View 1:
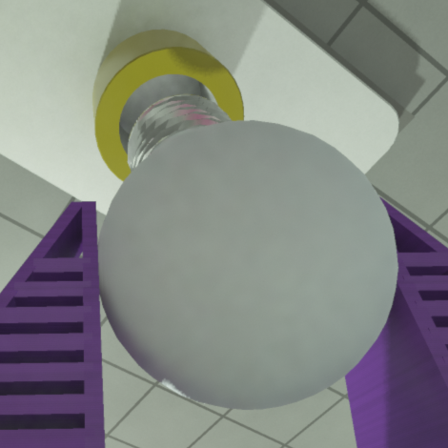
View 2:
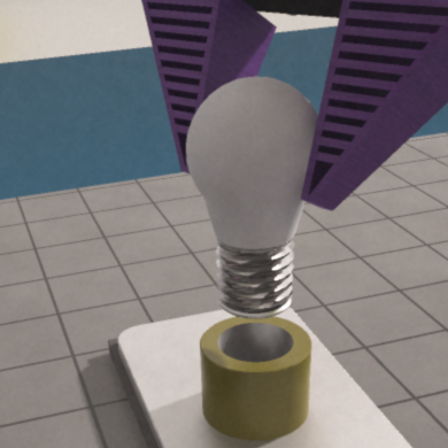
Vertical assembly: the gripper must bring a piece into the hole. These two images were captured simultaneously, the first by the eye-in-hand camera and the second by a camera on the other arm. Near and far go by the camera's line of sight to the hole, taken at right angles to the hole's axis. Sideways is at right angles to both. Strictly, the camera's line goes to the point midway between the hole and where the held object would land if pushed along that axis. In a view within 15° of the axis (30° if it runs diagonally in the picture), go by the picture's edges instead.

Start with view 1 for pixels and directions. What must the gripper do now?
It's lined up and straight, so push it straight in.
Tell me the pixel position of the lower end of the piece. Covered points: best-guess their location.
[179, 146]
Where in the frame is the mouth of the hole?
[169, 126]
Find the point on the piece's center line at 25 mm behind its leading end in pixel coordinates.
[199, 188]
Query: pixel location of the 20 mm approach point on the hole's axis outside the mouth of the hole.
[181, 152]
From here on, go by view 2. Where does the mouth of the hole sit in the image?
[255, 341]
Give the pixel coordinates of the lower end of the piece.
[254, 301]
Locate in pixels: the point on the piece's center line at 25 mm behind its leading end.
[254, 235]
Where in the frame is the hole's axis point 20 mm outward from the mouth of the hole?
[255, 291]
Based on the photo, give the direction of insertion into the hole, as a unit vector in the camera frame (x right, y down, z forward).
[0.05, 0.85, 0.53]
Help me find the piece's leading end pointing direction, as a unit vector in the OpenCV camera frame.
[0.05, 0.84, 0.53]
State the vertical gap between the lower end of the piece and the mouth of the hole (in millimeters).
16.3
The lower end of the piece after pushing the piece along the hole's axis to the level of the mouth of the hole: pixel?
[254, 341]
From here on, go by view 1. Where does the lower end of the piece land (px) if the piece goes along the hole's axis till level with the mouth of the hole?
[169, 125]
